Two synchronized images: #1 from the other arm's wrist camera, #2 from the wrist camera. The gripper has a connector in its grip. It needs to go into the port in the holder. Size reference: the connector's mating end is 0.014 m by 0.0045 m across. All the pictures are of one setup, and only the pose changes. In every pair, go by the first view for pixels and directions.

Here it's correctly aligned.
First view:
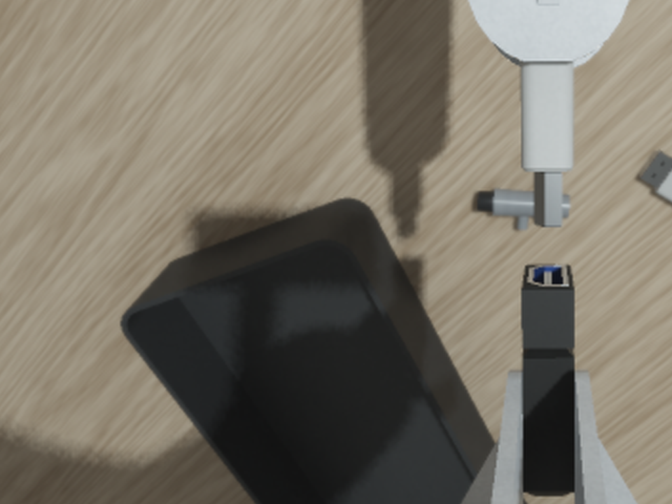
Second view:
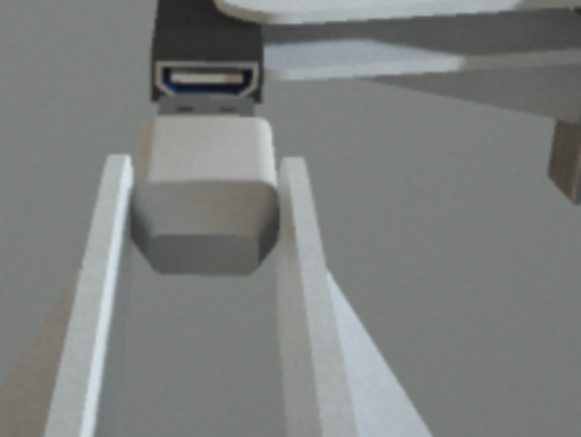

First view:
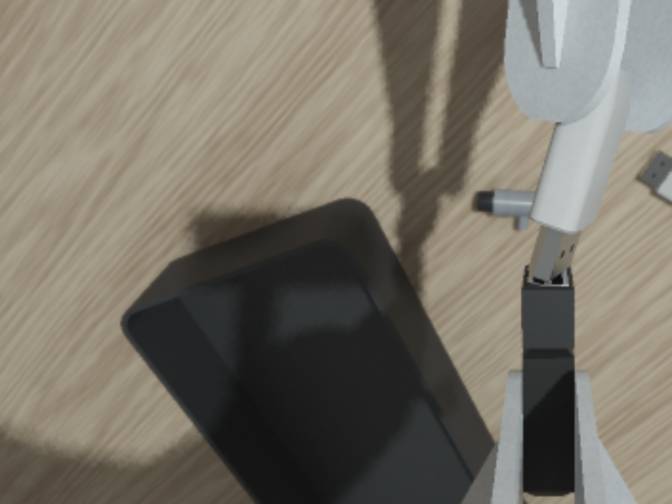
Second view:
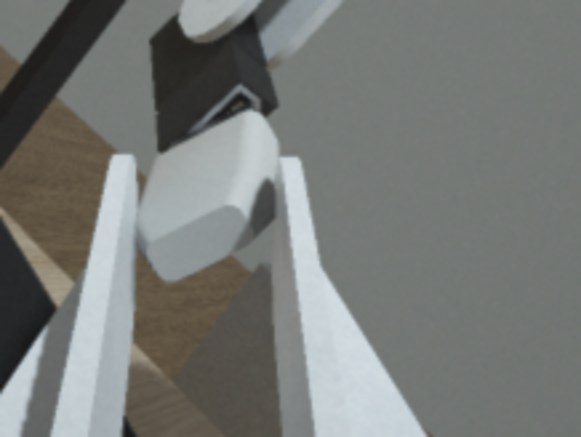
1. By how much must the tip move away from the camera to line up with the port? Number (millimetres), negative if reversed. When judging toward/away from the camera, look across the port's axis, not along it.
0
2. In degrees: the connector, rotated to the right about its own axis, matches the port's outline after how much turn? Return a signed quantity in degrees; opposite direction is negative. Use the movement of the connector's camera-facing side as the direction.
17
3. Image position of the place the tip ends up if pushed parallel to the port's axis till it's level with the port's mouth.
(548, 274)
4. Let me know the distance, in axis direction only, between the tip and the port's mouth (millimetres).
1 mm
